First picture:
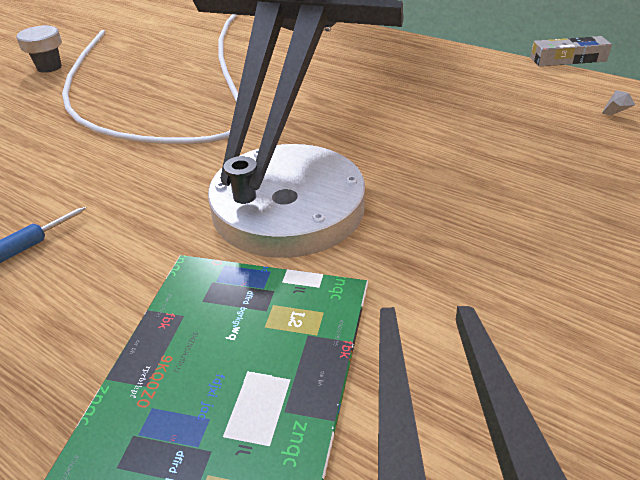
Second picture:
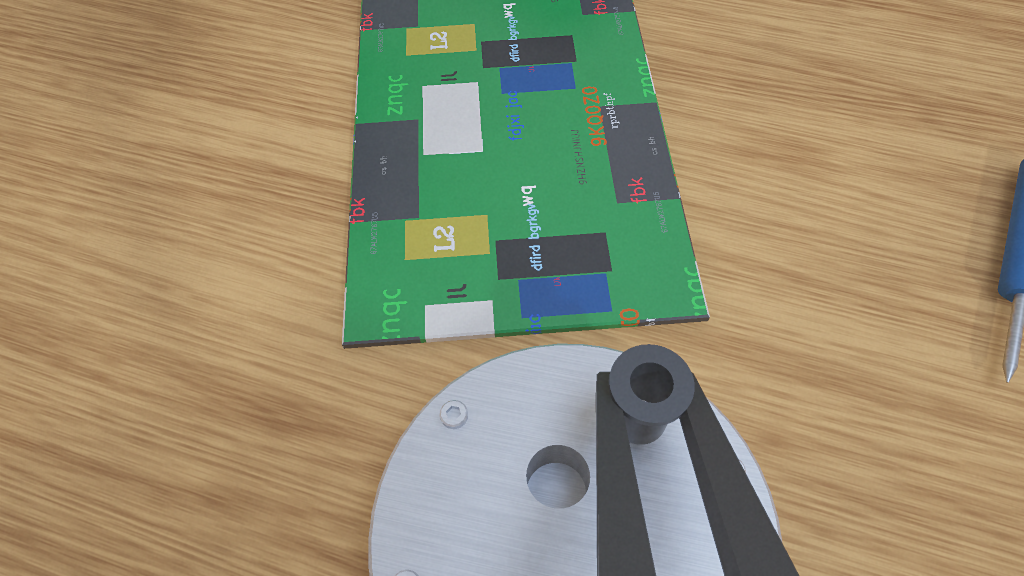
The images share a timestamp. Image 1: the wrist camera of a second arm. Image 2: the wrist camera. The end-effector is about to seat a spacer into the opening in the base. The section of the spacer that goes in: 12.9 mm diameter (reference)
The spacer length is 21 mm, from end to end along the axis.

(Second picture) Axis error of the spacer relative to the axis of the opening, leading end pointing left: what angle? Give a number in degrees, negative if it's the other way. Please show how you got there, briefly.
Leading end at [638, 417]
20 mm back along its center line: [651, 384]
If it were straight, that would be at [651, 384]
The difference has a component of 0.0 px right
At about 4.95 px/mm, that's 0.0 / 4.95 = 0.0 mm
Its top leans asin(0.0 / 20) = 0° that way
Final answer: 0
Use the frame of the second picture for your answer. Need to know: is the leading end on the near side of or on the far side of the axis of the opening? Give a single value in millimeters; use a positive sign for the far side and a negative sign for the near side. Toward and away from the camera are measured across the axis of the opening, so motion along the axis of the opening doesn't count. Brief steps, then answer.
The second picture: leading end at [638, 417], opening at [558, 476]
The first picture: leading end at [244, 196], opening at [284, 196]
Let g be the gap along the axis, d the offset away from the second picture's camera, and s the offset to the right in the second picture
s ≈ 14.4 mm
In the second picture it looks 15.4 mm out along the axis: 0.27 g + 0.95 d - 0.16 s = 15.4
In the first picture it looks 1.8 mm out along the axis: 0.81 g - 0.45 d + 0.38 s = 1.8
Solving: g = 5.0 mm, d = 17.2 mm
Final answer: +17.2
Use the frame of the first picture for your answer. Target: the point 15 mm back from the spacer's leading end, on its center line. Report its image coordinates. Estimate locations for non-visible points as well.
[241, 174]
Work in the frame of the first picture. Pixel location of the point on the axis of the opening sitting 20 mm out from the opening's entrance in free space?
[282, 167]
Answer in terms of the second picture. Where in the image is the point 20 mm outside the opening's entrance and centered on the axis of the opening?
[561, 449]
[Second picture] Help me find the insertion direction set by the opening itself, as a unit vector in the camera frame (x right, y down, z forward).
[0.03, 0.50, 0.86]
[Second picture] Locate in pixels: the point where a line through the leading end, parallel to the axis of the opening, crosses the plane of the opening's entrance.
[635, 424]
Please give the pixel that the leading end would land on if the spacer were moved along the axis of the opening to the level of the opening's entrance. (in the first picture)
[245, 204]
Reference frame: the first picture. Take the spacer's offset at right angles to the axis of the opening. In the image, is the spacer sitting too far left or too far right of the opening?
Left
